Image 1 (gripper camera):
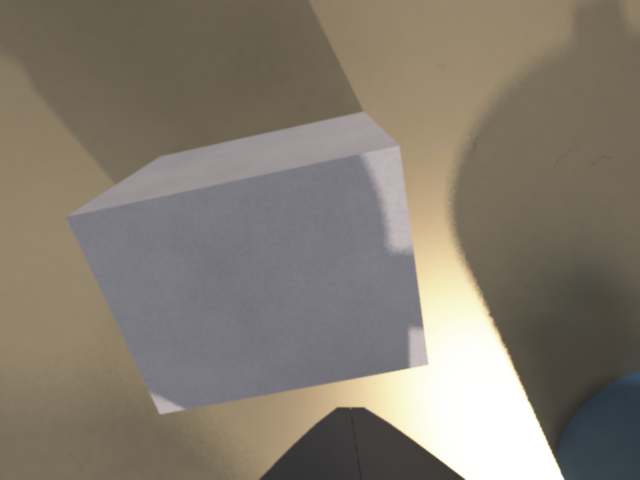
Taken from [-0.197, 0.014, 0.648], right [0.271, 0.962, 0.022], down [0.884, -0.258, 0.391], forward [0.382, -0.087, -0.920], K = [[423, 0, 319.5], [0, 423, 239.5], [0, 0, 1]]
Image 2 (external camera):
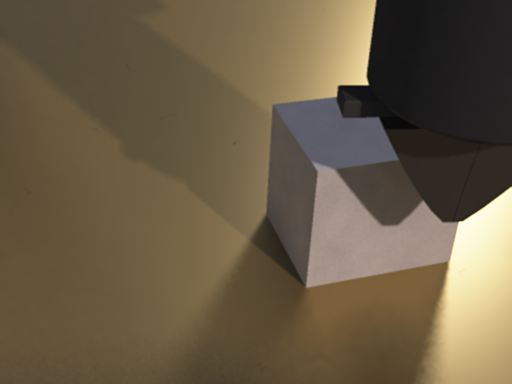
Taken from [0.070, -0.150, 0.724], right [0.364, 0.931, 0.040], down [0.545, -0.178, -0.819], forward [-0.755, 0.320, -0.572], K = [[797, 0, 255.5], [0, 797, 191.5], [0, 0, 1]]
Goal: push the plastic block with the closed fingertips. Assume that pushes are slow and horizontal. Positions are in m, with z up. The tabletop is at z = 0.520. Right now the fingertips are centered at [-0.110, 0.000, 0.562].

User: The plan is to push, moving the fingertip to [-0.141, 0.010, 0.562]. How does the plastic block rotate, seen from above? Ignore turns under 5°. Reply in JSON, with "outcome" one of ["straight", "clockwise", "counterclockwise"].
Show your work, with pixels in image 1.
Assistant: The push goes from [349, 415] to [361, 309].
In image 1, it goes mostly up.
The center of mass is at [274, 244]. Projected to the push's height, it's at [268, 271].
The push's line passes right of the center of mass.
Pushing up, right of the center of mass, turns it counterclockwise.
Answer: {"outcome": "counterclockwise"}
